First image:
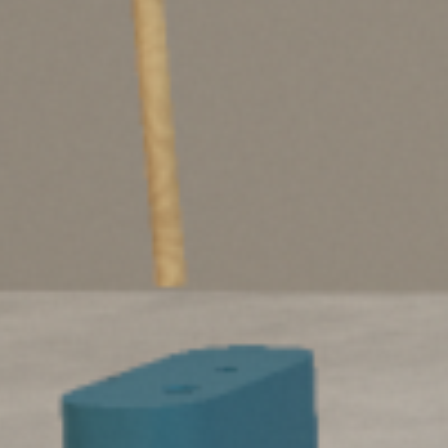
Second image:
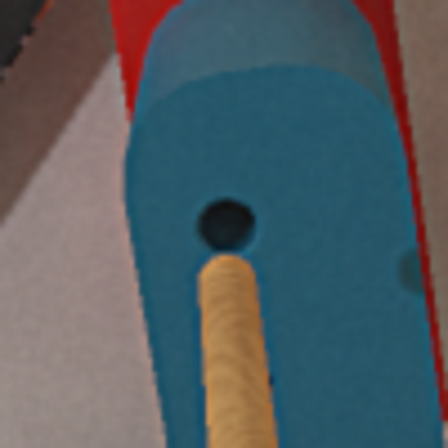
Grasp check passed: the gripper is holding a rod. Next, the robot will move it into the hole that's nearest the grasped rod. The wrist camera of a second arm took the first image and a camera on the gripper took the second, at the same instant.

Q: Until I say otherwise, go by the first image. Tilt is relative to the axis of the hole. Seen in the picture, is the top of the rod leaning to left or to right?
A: left
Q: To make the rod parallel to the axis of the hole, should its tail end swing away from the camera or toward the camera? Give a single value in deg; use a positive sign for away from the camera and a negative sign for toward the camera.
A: -1
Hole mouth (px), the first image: (179, 388)
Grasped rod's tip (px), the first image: (171, 285)
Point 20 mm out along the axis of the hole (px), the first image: (173, 258)
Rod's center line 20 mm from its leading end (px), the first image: (160, 154)
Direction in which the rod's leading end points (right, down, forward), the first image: [0.08, 1.00, 0.05]
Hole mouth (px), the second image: (228, 228)
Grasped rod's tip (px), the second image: (227, 280)
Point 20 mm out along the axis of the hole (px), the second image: (225, 304)
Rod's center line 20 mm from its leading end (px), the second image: (235, 370)
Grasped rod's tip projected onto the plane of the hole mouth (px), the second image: (229, 221)
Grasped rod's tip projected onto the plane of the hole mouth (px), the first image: (176, 389)
